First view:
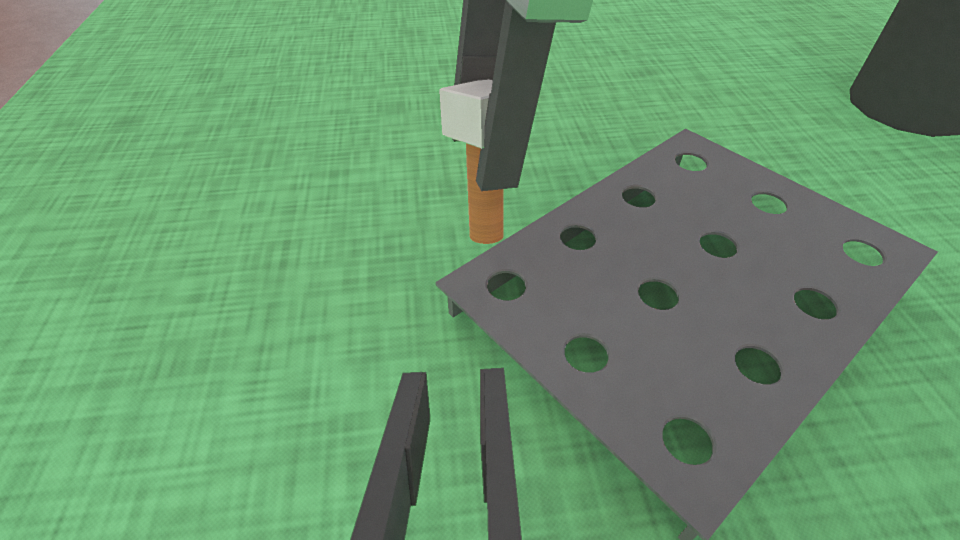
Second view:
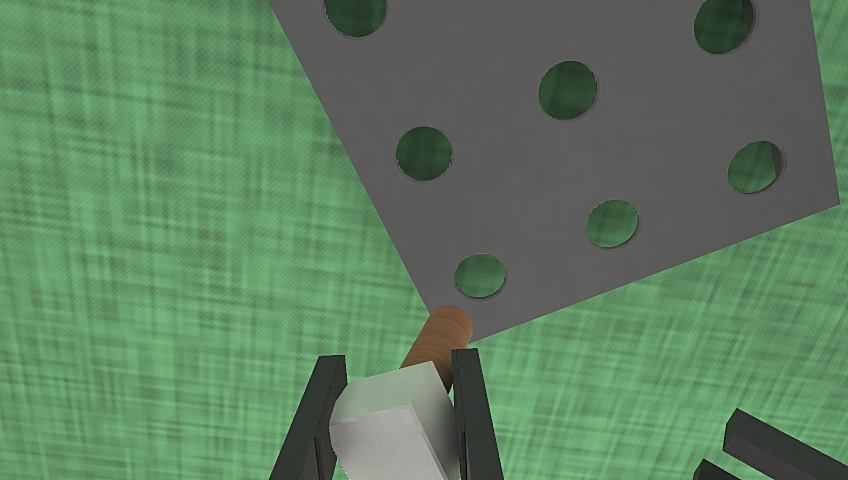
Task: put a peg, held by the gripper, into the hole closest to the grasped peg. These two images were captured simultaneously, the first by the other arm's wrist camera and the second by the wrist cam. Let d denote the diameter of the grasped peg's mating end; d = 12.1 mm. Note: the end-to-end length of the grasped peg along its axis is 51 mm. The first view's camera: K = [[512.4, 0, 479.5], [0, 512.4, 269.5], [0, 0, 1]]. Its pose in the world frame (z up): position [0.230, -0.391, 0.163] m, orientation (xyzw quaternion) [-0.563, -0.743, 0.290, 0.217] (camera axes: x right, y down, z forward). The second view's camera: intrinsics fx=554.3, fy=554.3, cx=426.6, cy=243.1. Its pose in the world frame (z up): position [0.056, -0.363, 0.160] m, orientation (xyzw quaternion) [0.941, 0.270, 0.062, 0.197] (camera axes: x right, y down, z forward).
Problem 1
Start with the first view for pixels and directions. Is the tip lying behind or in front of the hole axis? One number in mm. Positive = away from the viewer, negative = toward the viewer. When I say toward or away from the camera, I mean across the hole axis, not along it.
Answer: 7.2
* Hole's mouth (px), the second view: (480, 277)
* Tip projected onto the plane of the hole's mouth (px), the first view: (486, 269)
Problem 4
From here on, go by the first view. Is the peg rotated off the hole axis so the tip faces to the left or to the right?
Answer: Right
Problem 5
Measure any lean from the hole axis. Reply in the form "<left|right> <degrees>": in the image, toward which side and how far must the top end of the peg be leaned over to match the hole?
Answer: right 2
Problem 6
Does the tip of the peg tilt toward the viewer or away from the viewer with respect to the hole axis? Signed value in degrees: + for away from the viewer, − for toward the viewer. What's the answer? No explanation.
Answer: -16
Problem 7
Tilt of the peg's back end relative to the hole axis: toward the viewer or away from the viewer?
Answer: Away
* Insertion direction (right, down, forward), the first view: [0.00, 0.67, 0.74]
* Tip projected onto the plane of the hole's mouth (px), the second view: (447, 293)
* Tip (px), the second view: (450, 326)
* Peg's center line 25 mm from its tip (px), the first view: (485, 168)
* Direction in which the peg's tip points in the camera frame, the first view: [0.03, 0.85, 0.52]
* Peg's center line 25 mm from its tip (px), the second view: (424, 379)
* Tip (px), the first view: (486, 235)
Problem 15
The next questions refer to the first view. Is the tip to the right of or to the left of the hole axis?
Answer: Left
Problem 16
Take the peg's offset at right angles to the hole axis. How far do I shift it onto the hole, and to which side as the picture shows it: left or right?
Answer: 7.7 mm to the right
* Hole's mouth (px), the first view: (506, 284)
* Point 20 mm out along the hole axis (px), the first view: (508, 246)
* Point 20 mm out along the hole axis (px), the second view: (488, 314)
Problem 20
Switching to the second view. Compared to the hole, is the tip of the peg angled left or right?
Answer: Right.
